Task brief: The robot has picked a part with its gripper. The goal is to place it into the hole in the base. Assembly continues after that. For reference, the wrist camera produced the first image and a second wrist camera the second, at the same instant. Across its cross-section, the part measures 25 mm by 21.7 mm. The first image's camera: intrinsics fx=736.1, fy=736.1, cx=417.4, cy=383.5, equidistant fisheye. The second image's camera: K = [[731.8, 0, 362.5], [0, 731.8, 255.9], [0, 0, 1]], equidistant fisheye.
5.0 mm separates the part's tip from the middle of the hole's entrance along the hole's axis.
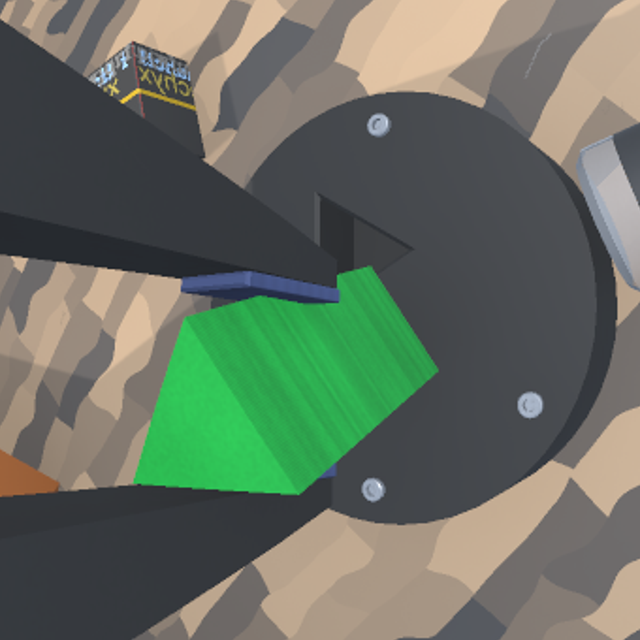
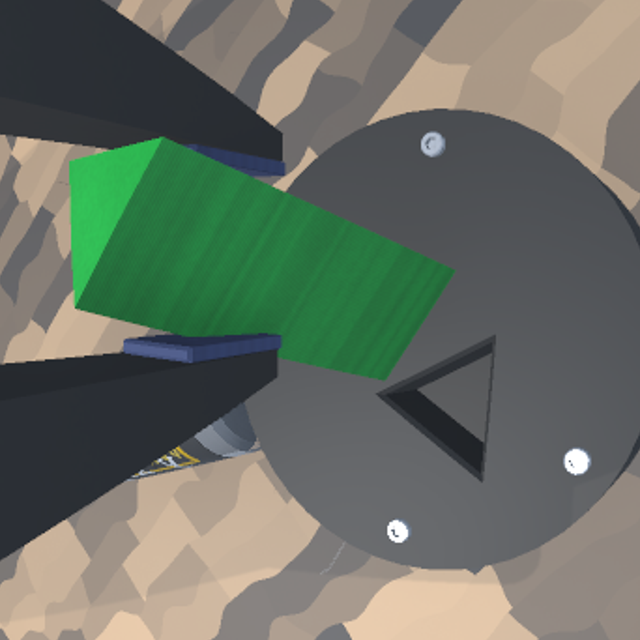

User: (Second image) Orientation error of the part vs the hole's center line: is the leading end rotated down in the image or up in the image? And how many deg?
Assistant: 11° down

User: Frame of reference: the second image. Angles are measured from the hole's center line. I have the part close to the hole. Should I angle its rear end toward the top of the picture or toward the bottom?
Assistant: Bottom

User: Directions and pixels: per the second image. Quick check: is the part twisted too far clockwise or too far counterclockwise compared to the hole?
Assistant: clockwise

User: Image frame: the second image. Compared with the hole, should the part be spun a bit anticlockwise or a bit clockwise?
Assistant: anticlockwise

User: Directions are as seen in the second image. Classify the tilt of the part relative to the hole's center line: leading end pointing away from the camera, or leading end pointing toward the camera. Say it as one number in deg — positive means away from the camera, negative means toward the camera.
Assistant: -8

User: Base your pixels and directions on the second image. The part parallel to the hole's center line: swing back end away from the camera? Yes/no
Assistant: No

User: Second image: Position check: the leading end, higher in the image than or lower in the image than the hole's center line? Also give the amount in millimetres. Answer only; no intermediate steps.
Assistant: 19.6 mm higher

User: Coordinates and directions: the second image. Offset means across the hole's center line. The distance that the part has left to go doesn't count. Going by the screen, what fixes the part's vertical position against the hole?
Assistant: Bring it lower

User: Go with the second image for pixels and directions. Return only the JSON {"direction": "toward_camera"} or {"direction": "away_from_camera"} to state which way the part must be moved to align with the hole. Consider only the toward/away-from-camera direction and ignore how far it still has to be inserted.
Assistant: {"direction": "toward_camera"}

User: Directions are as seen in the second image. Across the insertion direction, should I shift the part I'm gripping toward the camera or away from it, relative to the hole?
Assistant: I should shift it toward the camera.
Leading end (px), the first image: [376, 336]
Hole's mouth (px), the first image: [345, 252]
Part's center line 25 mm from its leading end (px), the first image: [329, 362]
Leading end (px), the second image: [396, 306]
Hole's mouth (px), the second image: [449, 404]
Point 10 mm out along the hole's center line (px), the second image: [427, 409]
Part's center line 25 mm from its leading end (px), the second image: [308, 276]
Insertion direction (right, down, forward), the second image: [0.51, 0.09, 0.86]
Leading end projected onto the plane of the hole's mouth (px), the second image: [408, 307]
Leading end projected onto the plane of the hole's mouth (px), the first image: [388, 336]

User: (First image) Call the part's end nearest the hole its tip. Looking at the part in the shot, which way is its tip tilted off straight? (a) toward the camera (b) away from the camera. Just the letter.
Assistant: b

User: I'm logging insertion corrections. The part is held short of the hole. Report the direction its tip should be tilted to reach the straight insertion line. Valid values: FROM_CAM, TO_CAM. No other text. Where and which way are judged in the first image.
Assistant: TO_CAM
